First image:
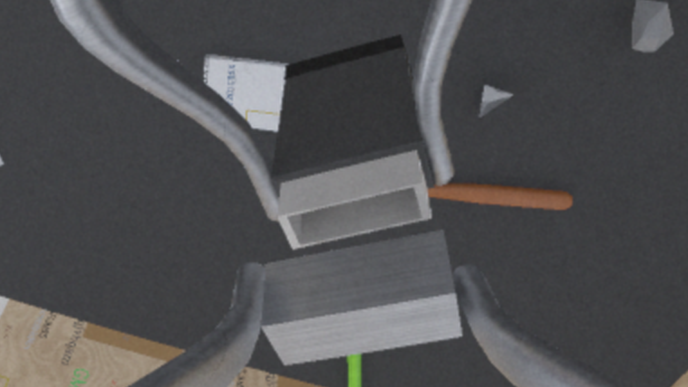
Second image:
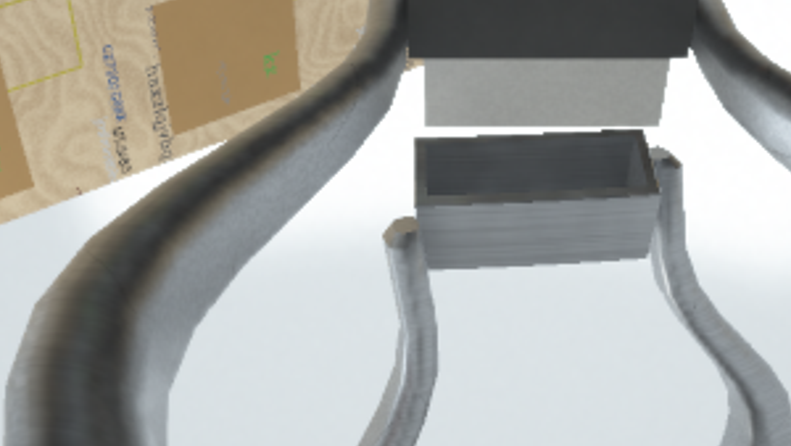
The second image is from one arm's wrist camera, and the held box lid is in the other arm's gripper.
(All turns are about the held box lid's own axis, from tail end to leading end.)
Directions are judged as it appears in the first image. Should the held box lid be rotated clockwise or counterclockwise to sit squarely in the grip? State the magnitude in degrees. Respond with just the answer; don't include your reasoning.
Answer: 17 degrees clockwise
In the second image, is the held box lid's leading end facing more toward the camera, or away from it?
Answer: Toward
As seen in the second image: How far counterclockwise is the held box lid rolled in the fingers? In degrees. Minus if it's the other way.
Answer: -17
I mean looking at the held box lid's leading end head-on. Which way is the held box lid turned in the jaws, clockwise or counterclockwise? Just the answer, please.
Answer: Clockwise
